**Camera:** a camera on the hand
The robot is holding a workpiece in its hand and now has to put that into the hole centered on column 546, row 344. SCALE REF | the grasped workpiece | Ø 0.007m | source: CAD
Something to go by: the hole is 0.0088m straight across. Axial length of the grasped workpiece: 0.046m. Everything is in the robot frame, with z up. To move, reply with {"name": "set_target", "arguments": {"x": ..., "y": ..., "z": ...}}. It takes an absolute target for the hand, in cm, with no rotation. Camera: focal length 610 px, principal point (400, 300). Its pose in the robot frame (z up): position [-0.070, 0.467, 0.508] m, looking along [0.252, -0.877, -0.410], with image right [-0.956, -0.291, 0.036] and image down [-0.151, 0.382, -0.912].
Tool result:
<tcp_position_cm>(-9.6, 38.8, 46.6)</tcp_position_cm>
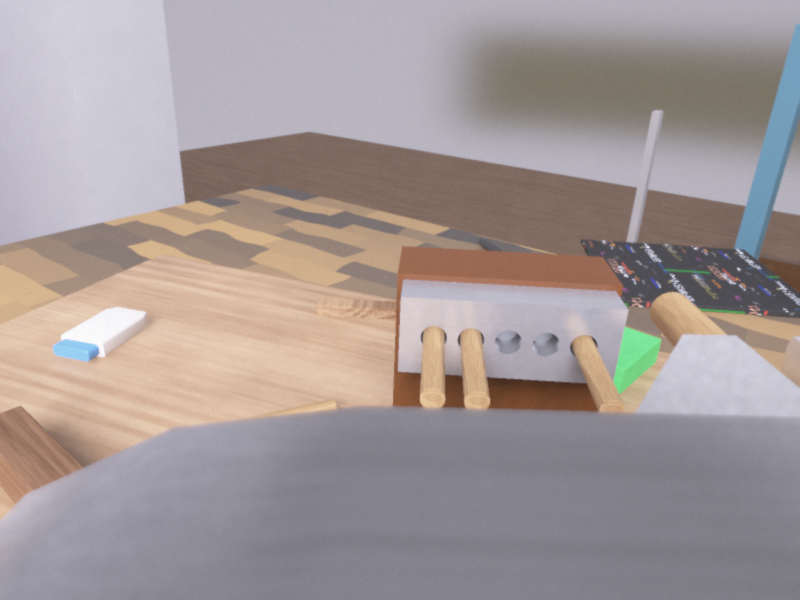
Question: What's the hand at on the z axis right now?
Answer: 46.6
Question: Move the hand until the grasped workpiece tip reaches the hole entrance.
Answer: {"name": "set_target", "arguments": {"x": -7.5, "y": 31.2, "z": 41.7}}
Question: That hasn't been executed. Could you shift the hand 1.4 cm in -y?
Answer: {"name": "set_target", "arguments": {"x": -9.6, "y": 37.4, "z": 46.6}}
